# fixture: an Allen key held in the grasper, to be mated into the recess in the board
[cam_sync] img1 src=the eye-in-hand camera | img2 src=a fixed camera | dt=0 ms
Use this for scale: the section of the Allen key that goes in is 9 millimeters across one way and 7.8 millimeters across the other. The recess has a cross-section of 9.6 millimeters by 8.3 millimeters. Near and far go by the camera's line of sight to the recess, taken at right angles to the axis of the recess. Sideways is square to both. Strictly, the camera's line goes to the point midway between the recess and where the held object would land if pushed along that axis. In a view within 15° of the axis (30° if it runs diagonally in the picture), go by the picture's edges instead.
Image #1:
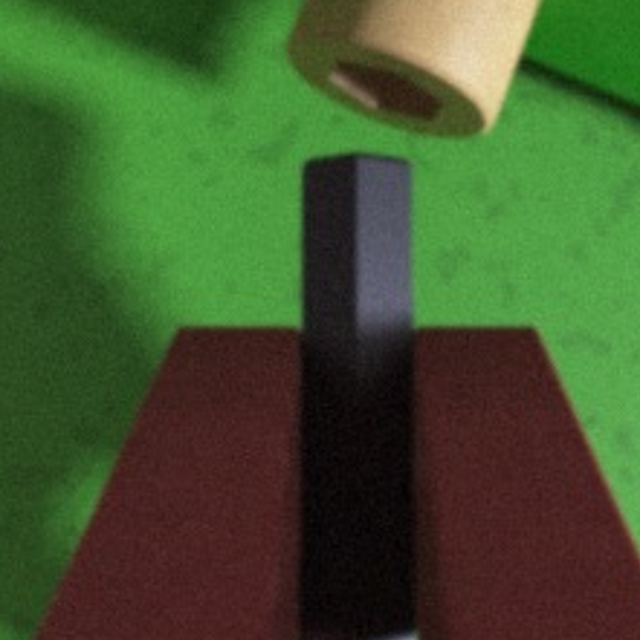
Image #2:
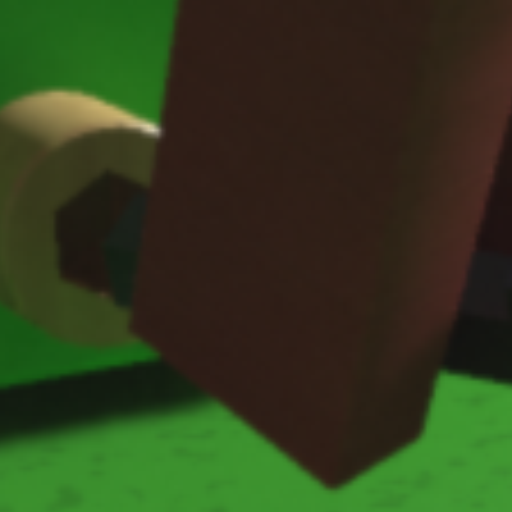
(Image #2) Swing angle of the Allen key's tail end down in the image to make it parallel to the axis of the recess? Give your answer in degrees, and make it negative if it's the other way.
12.6
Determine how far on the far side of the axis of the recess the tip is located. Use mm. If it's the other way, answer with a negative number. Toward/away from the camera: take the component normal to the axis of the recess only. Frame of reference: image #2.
-0.1
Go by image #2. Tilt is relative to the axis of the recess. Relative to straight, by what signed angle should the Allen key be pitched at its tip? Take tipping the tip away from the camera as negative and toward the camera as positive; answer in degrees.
-16.5°
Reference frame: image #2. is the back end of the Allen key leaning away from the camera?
yes
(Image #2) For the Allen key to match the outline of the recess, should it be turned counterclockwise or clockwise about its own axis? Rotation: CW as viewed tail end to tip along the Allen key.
clockwise
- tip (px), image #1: [357, 164]
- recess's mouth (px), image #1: [386, 91]
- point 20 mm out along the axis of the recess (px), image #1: [287, 343]
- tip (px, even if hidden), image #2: [144, 253]
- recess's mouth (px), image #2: [112, 236]
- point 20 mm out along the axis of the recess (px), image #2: [226, 299]
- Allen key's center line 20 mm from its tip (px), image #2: [355, 292]
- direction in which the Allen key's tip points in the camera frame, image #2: [-0.75, -0.15, 0.64]
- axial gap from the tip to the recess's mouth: 6.0 mm
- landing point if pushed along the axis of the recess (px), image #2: [111, 235]
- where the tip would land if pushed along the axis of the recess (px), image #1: [386, 90]
